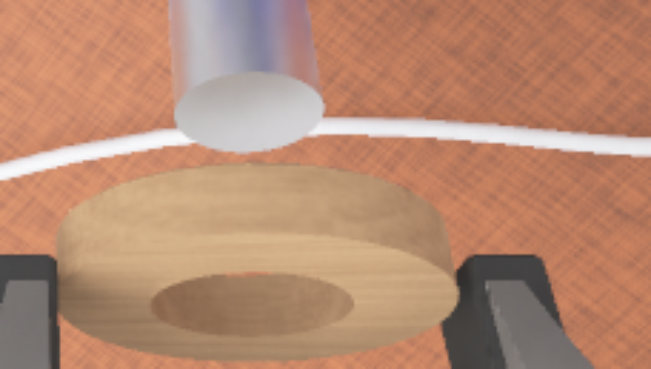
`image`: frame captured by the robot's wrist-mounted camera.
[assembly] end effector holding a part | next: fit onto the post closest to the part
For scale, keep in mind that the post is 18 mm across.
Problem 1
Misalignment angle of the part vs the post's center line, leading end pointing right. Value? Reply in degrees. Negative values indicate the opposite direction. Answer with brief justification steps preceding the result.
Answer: Leading end at (245, 242)
10 mm back along its center line: (252, 334)
If it were straight, that would be at (253, 330)
The difference has a component of 1.7 px left
At about 9.74 px/mm, that's 1.7 / 9.74 = 0.2 mm
Its tail end leans asin(0.2 / 10) = 1° that way, so its leading end points right
=> +1
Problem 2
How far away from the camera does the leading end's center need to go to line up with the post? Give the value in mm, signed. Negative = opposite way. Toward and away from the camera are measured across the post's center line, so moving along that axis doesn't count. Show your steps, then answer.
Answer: Leading end at (245, 242), post at (248, 114)
Gap along the axis ≈ 18.2 mm
Pushed straight on, it lands at (232, 103)
Its miss has a component of 12.0 px towards the camera
Scale that way ≈ 4.52 px/mm
Offset = 12.0 / 4.52 = 2.7 mm
=> +2.7
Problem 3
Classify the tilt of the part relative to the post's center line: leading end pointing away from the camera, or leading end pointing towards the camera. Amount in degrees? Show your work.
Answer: If it were straight, the part would be seen about 64° from end-on
It's seen about 69° from end-on
Its tail end leans 69 - 64 = 5° away from the camera, so its leading end points towards the camera
=> 5° towards
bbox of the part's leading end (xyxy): [56, 161, 445, 303]
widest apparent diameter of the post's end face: 149 px
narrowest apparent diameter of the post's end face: 79 px
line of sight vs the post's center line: 57°
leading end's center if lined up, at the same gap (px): (262, 252)
